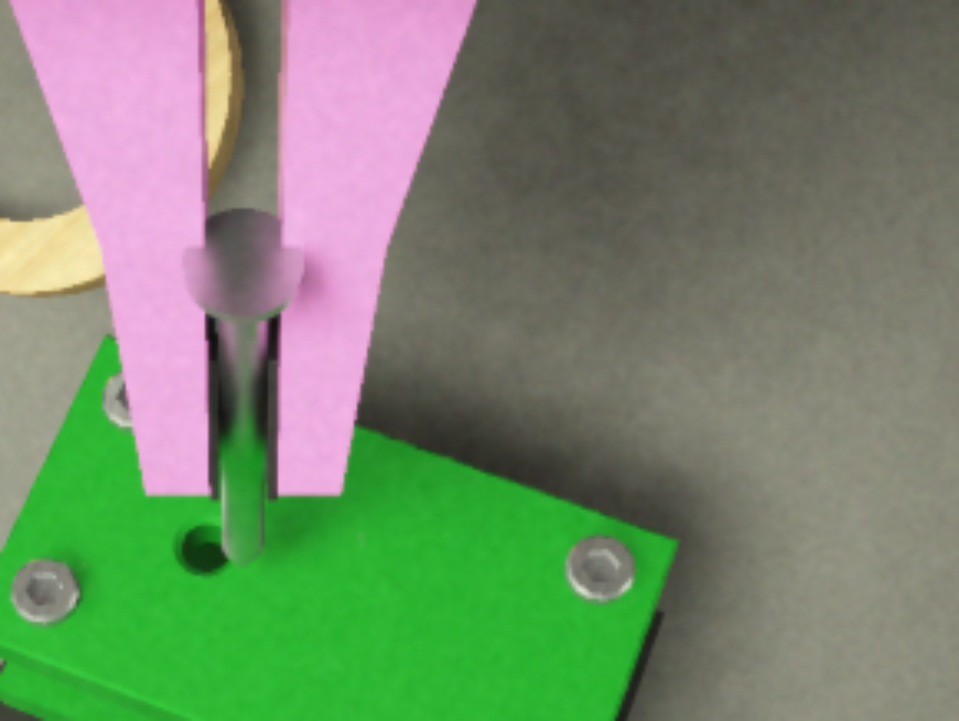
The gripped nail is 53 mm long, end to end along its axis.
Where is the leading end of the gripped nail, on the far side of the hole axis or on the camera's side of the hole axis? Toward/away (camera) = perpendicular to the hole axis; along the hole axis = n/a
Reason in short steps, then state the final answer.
Tip at [243, 566], hole at [206, 545]
Gap along the axis ≈ 2.8 mm
Pushed straight in, it lands at [244, 576]
Its miss has a component of 36.6 px towards the camera
Scale that way ≈ 10.86 px/mm
Offset = 36.6 / 10.86 = 3.4 mm
Final answer: Camera's side
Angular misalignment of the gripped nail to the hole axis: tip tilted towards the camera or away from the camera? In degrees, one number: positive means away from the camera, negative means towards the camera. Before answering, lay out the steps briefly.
Tip at [243, 566]
50 mm back along its center line: [243, 284]
If it were straight, that would be at [212, 296]
The difference has a component of 8.1 px away from the camera
At about 14.41 px/mm, that's 8.1 / 14.41 = 0.6 mm
Its rear end leans asin(0.6 / 50) = 1° that way, so its tip points towards the camera
Final answer: -1
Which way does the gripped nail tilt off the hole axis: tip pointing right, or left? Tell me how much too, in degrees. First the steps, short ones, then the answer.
Tip at [243, 566]
50 mm back along its center line: [243, 284]
If it were straight, that would be at [212, 296]
The difference has a component of 32.5 px right
At about 16.12 px/mm, that's 32.5 / 16.12 = 2.0 mm
Its rear end leans asin(2.0 / 50) = 2° that way, so its tip points left
Final answer: 2° left
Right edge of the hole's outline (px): [231, 541]
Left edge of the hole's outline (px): [181, 548]
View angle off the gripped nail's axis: 20°
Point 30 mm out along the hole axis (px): [183, 403]
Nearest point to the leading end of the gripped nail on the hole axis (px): [204, 534]
